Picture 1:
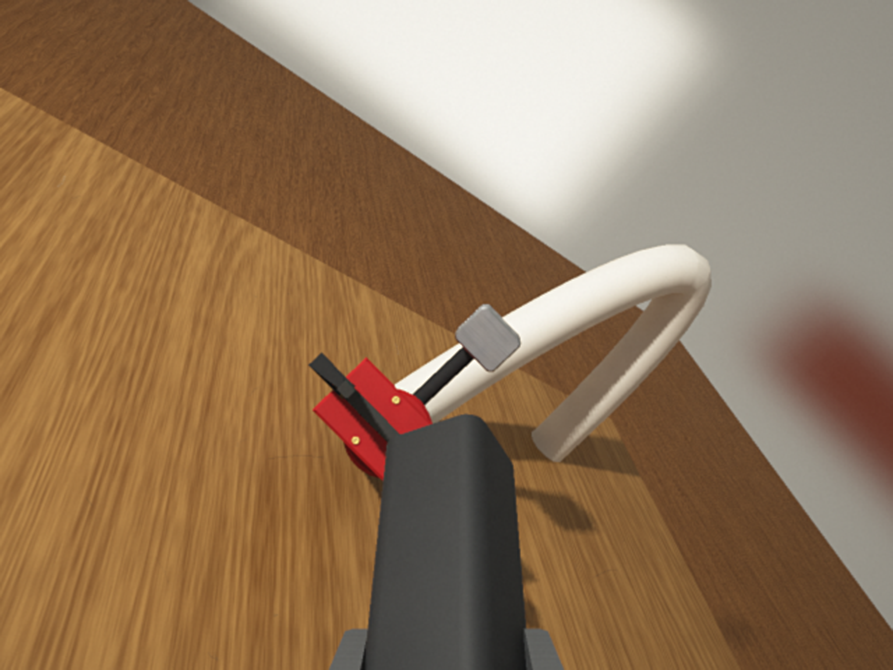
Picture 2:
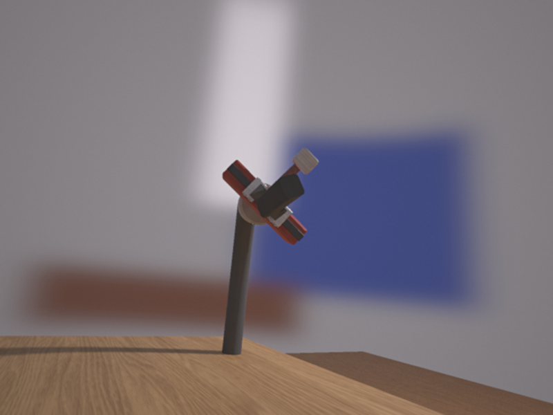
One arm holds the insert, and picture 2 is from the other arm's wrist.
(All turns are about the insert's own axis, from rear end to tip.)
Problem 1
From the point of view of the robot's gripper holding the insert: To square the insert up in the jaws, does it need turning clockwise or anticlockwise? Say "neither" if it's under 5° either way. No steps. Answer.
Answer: Clockwise
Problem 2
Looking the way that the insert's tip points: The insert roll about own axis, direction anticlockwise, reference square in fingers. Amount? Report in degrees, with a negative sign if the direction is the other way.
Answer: 26
